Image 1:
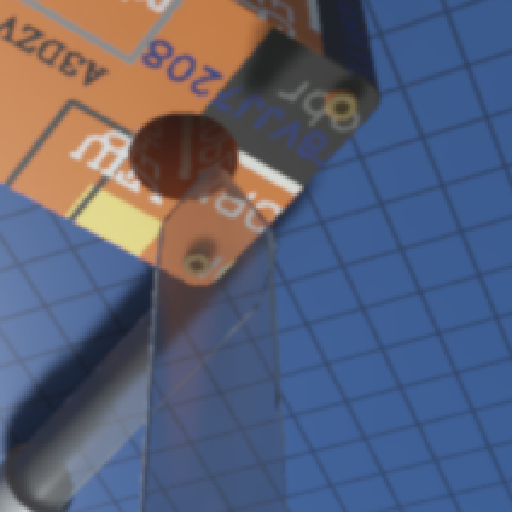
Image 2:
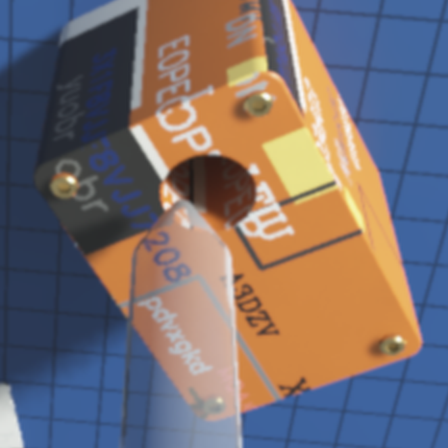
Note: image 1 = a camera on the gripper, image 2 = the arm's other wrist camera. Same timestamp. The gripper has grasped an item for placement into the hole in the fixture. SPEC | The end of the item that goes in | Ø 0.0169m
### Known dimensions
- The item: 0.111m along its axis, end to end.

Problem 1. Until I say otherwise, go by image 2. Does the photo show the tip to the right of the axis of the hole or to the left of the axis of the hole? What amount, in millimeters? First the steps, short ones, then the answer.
Tip at (181, 209), hole at (209, 193)
Gap along the axis ≈ 6.8 mm
Pushed straight in, it lands at (181, 187)
Its miss has a component of 27.3 px to the left
Scale that way ≈ 5.38 px/mm
Offset = 27.3 / 5.38 = 5.1 mm
=> left, 5.1 mm
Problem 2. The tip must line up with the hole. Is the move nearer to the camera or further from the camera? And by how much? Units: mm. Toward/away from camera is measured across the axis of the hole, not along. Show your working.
Image 2: tip at (181, 209), hole at (209, 193)
Image 1: tip at (215, 177), hole at (183, 157)
Let g be the gap along the axis, d the offset away from image 2's camera, and s the offset to the right in image 2
s ≈ -5.1 mm
In image 2 it looks 2.7 mm out along the axis: 0.59 g + 0.81 d + 0.02 s = 2.7
In image 1 it looks 2.9 mm out along the axis: 0.6 g - 0.68 d + 0.42 s = 2.9
Solving: g = 6.8 mm, d = -1.5 mm
=> further, 1.5 mm
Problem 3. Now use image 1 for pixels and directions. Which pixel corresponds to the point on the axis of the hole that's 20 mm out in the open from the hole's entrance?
(180, 237)
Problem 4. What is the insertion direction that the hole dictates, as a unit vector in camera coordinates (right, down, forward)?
[0.06, -0.52, 0.85]
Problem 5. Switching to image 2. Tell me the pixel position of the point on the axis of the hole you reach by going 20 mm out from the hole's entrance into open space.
(211, 263)
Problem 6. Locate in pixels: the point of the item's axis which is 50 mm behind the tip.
(180, 423)
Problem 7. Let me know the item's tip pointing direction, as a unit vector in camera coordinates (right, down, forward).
[0.06, -0.52, 0.85]
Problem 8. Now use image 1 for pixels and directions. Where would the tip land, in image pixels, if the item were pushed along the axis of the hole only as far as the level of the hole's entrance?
(215, 152)
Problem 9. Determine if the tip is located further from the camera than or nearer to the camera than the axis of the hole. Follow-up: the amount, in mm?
nearer, 1.3 mm
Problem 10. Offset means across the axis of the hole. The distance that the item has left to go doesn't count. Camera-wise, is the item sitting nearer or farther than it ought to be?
nearer
